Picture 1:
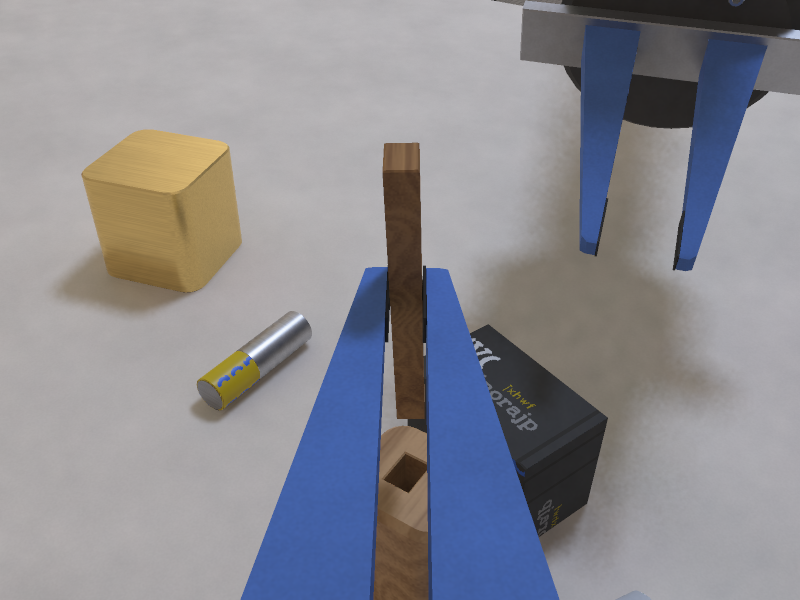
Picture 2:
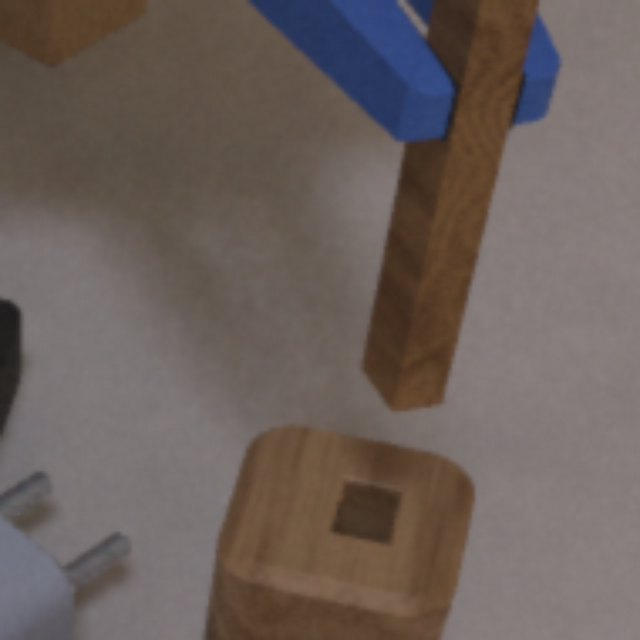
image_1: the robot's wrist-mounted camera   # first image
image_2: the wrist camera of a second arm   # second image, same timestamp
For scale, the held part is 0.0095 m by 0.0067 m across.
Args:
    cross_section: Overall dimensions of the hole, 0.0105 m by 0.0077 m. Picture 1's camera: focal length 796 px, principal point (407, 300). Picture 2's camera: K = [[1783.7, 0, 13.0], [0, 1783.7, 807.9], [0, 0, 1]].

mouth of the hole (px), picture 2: (367, 509)
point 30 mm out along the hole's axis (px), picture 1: (408, 389)
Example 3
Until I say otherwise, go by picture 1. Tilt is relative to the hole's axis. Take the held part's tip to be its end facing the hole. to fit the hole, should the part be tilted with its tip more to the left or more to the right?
left
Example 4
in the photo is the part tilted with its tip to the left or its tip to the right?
right
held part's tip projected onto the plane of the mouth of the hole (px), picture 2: (368, 521)
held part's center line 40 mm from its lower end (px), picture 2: (469, 71)
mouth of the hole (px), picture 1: (406, 471)
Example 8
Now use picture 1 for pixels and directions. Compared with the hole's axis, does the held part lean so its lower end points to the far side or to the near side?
far side
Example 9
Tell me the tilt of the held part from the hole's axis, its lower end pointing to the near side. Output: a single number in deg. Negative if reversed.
-6
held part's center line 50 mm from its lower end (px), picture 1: (404, 247)
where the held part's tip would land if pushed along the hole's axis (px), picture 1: (409, 465)
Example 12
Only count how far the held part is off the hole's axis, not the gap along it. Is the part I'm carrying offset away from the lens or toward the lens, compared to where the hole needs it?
It's offset away from the lens.
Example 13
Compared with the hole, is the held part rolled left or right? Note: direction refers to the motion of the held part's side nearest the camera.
right
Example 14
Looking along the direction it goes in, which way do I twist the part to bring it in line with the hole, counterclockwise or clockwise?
Twist it 32° clockwise.
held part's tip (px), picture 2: (400, 388)
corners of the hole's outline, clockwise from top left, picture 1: (405, 452), (430, 465), (408, 491), (383, 478)
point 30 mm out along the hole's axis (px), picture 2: (409, 330)
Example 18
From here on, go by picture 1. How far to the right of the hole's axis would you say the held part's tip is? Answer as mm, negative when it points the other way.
0.6
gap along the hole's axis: 22.8 mm
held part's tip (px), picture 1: (410, 404)
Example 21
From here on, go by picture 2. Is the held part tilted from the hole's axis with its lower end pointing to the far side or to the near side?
near side
